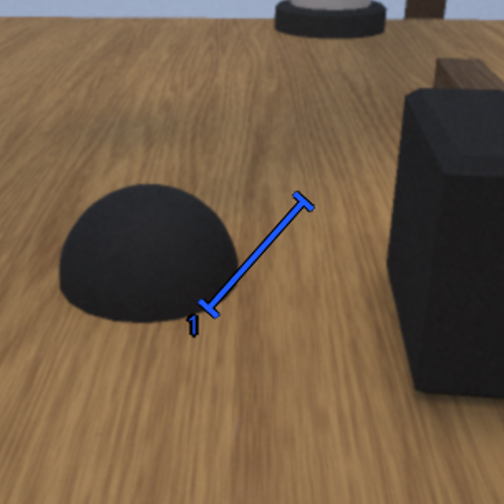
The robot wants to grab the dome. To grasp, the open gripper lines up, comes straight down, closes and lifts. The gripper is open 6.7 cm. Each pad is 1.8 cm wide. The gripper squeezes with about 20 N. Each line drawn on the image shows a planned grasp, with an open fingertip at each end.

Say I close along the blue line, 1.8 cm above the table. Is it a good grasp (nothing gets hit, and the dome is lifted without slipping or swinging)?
No.
